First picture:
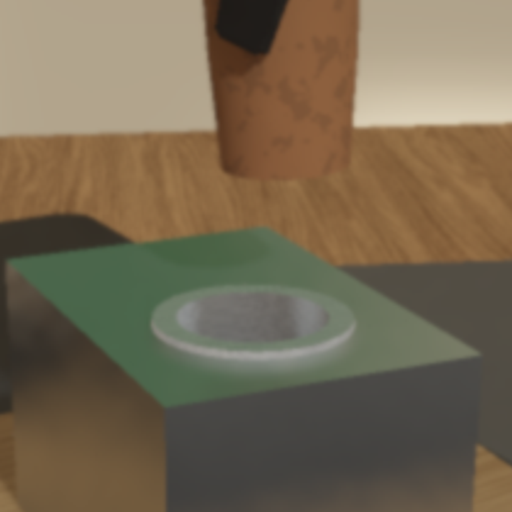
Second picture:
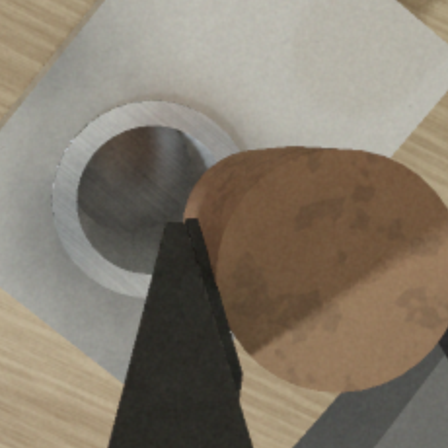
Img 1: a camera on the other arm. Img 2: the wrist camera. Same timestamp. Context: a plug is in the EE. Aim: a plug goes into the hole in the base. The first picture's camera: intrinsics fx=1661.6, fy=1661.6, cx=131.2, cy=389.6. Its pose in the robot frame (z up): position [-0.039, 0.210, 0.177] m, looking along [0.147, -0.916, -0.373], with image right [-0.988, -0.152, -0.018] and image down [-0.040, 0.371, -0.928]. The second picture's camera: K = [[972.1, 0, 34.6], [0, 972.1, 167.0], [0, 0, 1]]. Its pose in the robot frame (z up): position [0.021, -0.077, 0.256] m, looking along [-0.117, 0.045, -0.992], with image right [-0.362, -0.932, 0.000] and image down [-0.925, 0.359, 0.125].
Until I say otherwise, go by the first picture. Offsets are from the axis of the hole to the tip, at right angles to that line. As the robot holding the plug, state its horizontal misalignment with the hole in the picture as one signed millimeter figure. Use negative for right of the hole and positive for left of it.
-6 mm

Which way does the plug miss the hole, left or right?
right

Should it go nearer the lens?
Yes

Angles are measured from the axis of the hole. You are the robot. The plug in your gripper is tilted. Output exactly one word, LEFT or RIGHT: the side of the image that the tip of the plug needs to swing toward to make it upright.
LEFT

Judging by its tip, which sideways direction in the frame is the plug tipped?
Right
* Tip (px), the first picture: [285, 164]
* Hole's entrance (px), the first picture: [252, 316]
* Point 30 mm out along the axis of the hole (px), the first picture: [254, 161]
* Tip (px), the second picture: [258, 223]
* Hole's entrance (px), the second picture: [151, 200]
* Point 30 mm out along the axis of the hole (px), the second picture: [174, 230]
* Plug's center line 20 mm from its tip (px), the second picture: [289, 242]
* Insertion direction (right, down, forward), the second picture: [0.00, -0.12, 0.99]
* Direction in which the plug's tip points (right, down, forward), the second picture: [0.00, -0.08, 1.00]
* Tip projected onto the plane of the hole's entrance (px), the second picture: [227, 198]
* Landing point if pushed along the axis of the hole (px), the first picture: [283, 294]
